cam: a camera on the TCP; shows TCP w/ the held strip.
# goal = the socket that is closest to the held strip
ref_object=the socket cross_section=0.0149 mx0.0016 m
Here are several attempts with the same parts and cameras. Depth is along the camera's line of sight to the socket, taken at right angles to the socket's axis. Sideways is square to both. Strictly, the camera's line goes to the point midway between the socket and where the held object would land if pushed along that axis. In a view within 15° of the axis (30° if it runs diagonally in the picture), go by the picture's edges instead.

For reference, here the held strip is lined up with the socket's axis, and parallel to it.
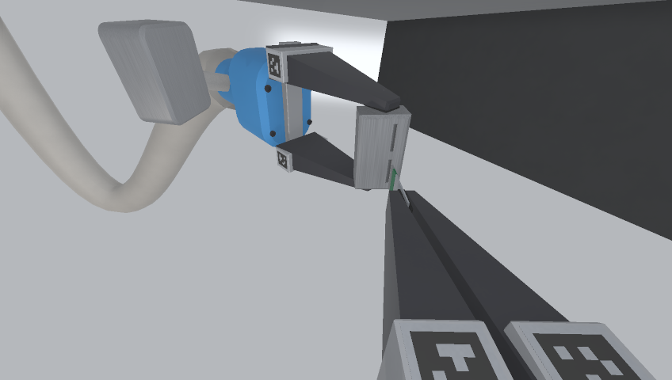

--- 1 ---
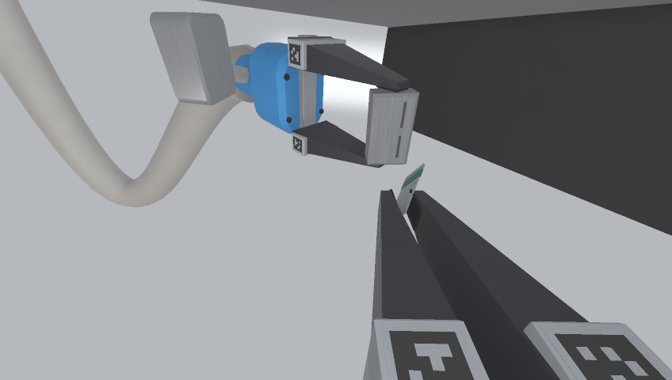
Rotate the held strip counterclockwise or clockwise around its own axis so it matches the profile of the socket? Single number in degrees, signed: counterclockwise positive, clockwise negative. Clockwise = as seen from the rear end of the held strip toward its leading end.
28.3

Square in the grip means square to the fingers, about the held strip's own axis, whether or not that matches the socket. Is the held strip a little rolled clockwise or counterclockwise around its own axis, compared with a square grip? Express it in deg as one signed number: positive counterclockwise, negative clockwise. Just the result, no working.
-24.3

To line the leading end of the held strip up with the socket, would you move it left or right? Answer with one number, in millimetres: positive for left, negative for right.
1.0

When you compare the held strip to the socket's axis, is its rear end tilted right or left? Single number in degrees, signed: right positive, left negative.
-31.2

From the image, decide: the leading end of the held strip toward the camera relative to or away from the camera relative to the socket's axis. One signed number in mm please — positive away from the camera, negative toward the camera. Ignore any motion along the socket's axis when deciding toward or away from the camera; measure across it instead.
2.0
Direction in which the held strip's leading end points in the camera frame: [0.47, -0.68, 0.55]
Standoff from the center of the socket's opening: 30.7 mm

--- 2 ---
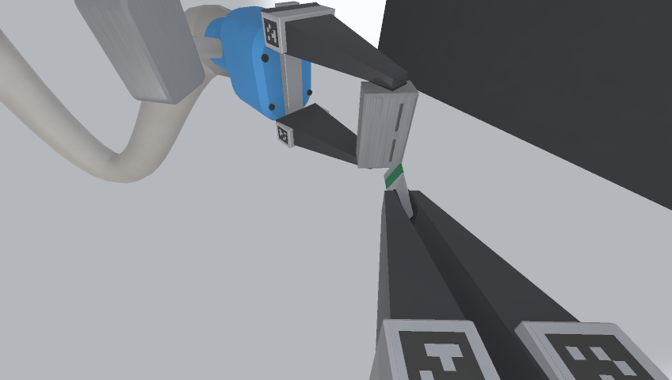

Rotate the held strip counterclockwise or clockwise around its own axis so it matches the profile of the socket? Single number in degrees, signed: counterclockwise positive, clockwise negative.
21.6

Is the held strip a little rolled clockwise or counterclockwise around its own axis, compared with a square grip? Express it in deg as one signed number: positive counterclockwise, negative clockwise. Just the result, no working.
-21.7

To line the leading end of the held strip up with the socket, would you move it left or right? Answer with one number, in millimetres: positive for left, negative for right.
-2.9

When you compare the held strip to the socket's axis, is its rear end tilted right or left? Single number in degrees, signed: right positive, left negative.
-3.2

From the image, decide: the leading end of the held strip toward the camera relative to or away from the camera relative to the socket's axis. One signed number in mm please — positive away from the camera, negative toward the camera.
0.4

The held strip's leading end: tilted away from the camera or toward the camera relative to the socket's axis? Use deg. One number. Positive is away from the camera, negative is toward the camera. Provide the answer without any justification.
-8.7
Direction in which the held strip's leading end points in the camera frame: [0.01, -0.80, 0.60]
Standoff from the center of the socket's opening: 12.4 mm

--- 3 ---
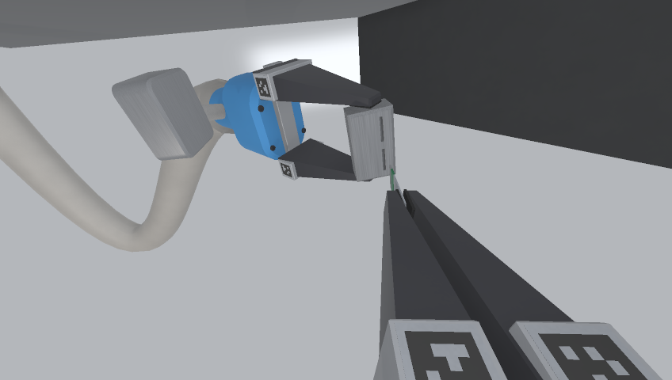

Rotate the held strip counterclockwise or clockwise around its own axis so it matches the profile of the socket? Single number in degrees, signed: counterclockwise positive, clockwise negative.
0.5

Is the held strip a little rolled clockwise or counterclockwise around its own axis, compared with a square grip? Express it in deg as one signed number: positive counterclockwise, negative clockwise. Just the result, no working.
9.9

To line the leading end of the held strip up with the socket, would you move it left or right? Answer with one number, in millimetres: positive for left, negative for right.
-1.6

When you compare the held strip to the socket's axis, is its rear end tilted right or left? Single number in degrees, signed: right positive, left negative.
-5.3
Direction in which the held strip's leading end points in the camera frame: [0.03, -0.58, 0.82]
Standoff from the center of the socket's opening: 20.1 mm

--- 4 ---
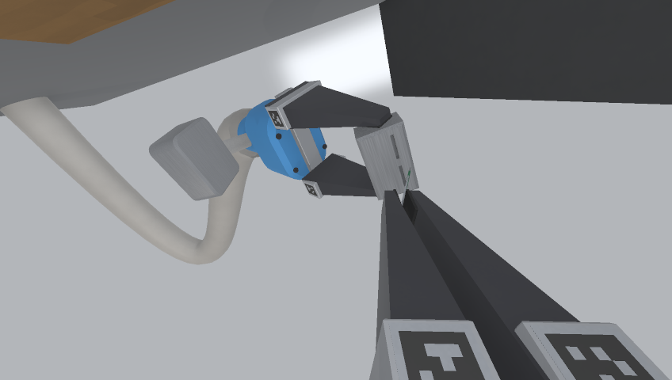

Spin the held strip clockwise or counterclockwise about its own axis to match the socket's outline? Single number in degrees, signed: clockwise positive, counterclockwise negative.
-21.8

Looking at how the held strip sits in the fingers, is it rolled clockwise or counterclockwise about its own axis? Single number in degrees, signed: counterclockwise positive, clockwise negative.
-0.6

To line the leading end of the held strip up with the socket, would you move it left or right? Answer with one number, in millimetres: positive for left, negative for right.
1.8

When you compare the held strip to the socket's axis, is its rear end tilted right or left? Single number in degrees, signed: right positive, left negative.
-16.4

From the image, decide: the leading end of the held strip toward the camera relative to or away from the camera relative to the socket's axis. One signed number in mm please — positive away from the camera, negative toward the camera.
-2.9

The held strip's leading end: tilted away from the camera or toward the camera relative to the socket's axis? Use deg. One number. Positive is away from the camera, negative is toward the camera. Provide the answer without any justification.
13.4
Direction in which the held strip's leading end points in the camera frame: [0.38, -0.49, 0.78]
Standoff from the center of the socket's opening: 8.5 mm
